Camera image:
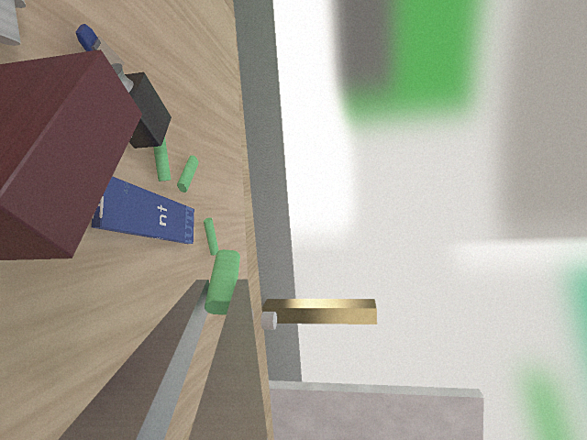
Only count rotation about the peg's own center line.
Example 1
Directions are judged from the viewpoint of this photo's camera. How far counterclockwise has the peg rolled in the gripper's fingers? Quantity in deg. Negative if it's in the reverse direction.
-11

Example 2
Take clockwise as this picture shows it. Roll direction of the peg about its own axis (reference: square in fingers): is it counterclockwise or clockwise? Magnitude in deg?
11 degrees clockwise
